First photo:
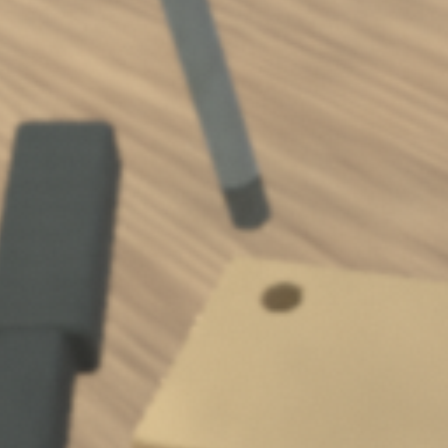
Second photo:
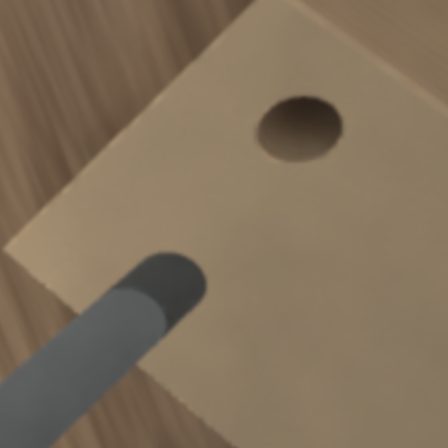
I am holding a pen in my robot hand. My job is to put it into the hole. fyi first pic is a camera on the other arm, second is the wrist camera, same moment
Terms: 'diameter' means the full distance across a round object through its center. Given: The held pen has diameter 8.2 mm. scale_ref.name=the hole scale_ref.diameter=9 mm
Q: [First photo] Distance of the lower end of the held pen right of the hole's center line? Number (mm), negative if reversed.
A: -2.7
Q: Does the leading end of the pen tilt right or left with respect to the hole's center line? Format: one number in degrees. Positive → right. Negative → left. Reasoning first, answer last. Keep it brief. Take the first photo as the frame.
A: Leading end at (252, 221)
30 mm back along its center line: (213, 95)
If it were straight, that would be at (226, 95)
The difference has a component of 12.5 px left
At about 5.51 px/mm, that's 12.5 / 5.51 = 2.3 mm
Its rear end leans asin(2.3 / 30) = 4° that way, so its leading end points right
Answer: 4
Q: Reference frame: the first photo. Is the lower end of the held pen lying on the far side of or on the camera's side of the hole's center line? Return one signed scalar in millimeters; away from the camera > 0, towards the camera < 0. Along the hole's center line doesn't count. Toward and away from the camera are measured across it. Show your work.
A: The first photo: leading end at (252, 221), hole at (282, 297)
The second photo: leading end at (172, 279), hole at (297, 131)
Let g be the gap along the axis, d the offset away from the first photo's camera, and s the offset to the right in the first photo
s ≈ -2.7 mm
In the first photo it looks 15.5 mm out along the axis: 0.74 g + 0.67 d = 15.5
In the second photo it looks 19.7 mm out along the axis: 0.42 g - 0.88 d - 0.24 s = 19.7
Solving: g = 28.3 mm, d = -8.1 mm
Answer: -8.1
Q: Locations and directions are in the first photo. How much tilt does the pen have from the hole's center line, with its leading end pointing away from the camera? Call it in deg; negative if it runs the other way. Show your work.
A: If it were straight, the pen would be seen about 51° from end-on
It's seen about 53° from end-on
Its rear end leans 53 - 51 = 2° away from the camera, so its leading end points towards the camera
Answer: -2
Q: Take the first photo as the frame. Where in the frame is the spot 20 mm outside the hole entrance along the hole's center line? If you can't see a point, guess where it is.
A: (267, 224)
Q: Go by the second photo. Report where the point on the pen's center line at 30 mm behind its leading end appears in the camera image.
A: (47, 393)
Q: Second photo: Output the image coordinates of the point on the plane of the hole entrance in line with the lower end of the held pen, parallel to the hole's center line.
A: (251, 183)
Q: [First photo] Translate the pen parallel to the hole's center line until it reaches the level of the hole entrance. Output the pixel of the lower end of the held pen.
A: (274, 326)
